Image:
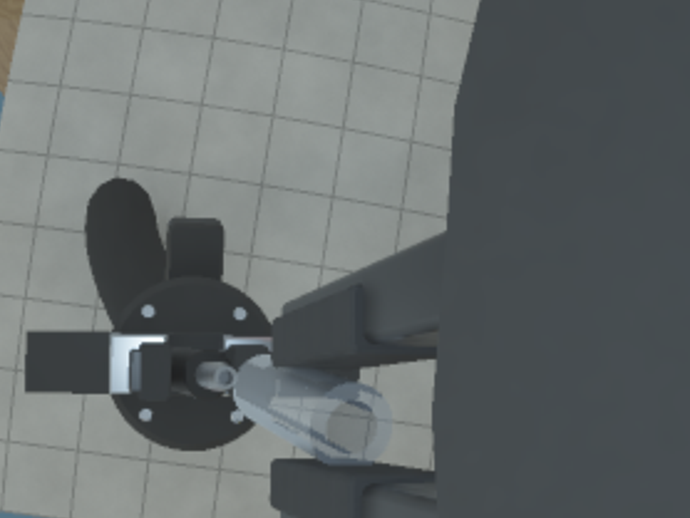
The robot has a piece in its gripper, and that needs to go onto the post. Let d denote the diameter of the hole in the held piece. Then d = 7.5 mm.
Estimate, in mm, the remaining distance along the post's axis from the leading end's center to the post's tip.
Unclear from nearly end-on: about 48 to 71 mm. A look from the side would settle it.

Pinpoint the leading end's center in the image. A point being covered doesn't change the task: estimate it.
[265, 388]

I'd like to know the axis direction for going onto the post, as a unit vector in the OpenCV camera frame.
[-0.30, -0.09, 0.95]

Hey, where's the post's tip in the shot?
[225, 377]

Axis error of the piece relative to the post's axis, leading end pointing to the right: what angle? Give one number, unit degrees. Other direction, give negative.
-2

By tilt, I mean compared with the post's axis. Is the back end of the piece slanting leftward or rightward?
It slants rightward.

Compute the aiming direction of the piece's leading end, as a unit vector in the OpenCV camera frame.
[-0.33, -0.17, 0.93]

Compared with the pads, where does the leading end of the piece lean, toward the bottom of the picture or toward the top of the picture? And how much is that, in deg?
9° up

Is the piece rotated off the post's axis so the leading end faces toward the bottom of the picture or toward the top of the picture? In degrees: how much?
5° up

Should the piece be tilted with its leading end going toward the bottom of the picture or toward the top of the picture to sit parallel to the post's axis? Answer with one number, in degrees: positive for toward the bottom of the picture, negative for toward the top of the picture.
5

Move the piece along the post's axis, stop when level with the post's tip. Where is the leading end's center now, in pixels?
[206, 377]

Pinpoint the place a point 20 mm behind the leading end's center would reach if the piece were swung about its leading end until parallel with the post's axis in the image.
[299, 394]
